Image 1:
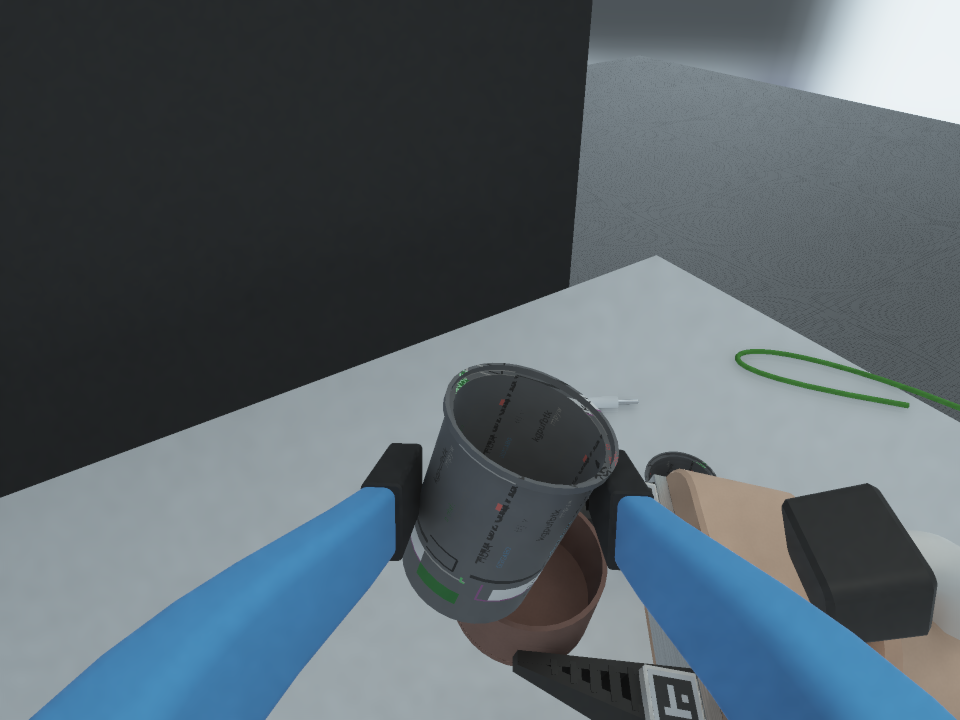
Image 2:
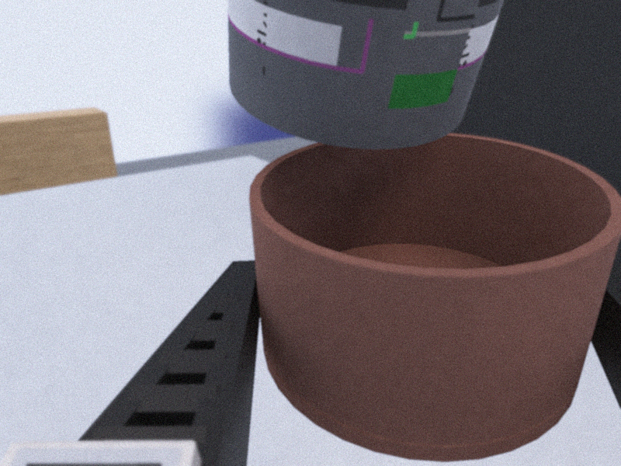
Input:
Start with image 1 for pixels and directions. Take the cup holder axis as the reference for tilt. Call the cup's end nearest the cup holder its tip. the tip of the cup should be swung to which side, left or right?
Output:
right
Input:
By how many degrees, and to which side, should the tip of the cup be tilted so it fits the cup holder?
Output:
11° to the right
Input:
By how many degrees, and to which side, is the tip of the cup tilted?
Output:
11° to the left
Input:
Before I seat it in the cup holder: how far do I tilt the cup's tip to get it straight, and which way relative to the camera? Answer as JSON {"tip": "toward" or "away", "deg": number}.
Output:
{"tip": "away", "deg": 9}
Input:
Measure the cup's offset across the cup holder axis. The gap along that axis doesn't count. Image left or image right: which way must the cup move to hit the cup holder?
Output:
Image right
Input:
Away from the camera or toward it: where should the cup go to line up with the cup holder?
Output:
Away from it
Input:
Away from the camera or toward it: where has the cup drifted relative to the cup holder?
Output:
Toward it
